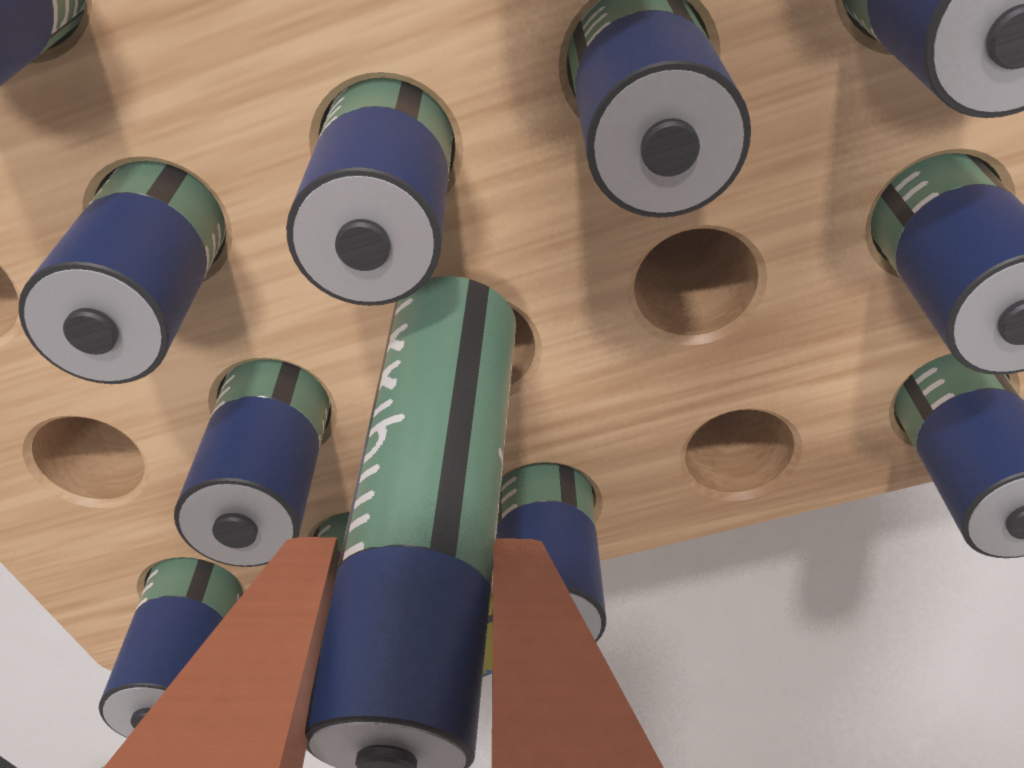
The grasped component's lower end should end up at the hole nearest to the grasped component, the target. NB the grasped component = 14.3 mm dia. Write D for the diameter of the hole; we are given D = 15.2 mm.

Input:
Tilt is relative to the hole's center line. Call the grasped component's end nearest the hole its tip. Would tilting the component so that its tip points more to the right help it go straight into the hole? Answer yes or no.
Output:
no

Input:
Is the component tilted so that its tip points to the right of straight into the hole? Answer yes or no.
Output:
yes

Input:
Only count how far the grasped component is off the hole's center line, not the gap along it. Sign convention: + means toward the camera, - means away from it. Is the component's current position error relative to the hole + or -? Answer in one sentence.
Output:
The error is +.

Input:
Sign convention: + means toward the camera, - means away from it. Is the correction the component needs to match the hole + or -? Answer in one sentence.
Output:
The correction is -.

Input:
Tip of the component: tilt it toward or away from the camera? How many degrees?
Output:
Away, 13°

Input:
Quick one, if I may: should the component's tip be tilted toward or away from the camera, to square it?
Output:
Away

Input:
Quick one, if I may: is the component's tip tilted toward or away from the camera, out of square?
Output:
Toward

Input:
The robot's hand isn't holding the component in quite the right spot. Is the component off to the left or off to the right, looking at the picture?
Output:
It's off to the left.
